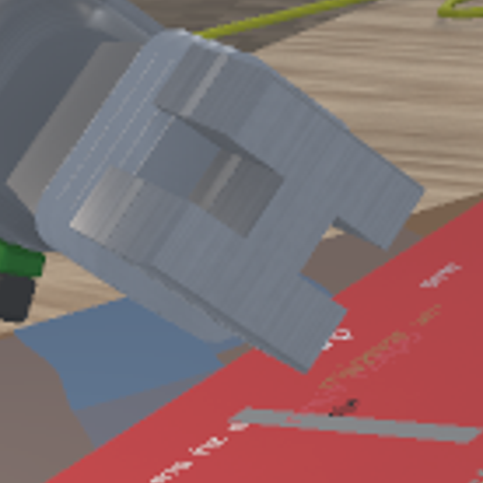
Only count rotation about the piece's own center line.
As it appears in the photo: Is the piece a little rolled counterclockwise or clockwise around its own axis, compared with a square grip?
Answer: clockwise
